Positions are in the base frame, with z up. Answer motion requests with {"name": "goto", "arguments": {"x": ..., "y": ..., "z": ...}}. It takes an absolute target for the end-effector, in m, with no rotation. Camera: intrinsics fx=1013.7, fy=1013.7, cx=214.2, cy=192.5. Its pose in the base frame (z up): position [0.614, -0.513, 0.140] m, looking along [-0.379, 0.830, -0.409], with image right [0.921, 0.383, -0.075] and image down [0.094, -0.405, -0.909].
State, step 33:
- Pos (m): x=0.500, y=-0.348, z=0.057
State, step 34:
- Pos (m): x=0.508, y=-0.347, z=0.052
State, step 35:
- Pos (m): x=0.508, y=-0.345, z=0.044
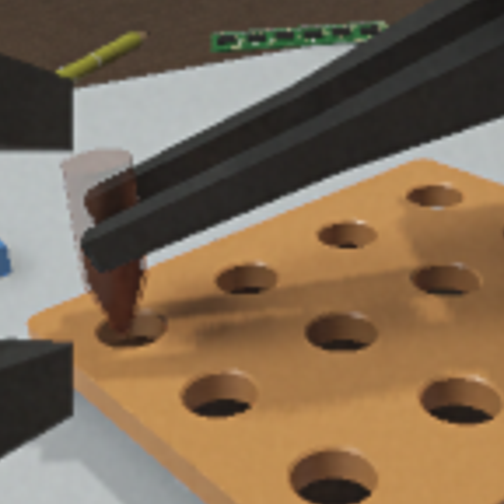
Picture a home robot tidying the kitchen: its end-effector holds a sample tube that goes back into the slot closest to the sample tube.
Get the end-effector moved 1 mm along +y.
{"name": "goto", "arguments": {"x": 0.508, "y": -0.344, "z": 0.044}}
